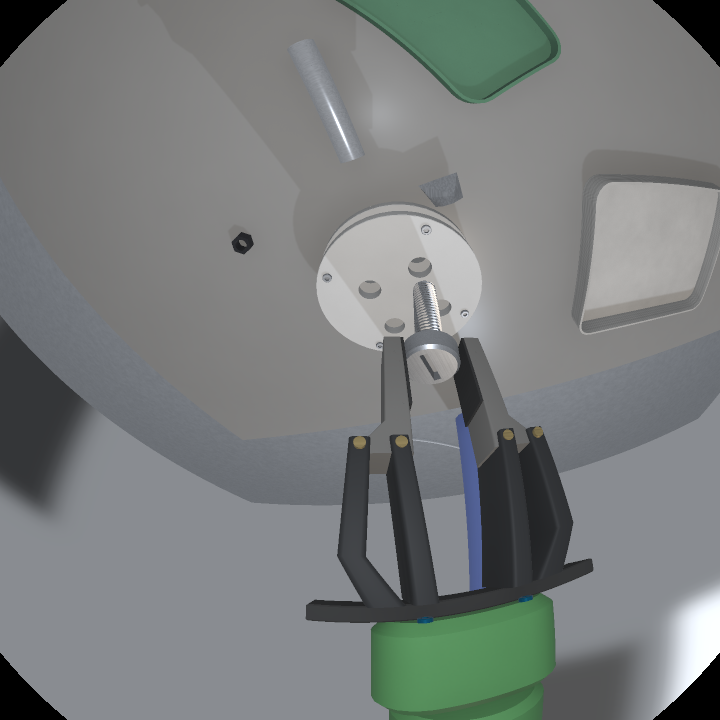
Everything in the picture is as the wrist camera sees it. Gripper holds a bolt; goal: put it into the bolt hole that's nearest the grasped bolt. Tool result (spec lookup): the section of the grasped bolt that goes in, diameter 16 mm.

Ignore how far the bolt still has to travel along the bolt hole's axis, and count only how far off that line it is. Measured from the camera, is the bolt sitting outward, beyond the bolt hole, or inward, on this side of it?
Outward

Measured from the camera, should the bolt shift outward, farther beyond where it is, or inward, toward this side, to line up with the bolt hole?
Inward

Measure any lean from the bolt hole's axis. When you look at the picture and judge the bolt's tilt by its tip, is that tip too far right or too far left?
The tip is too far right.

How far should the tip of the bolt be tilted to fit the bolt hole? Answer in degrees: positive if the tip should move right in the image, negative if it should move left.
-3°
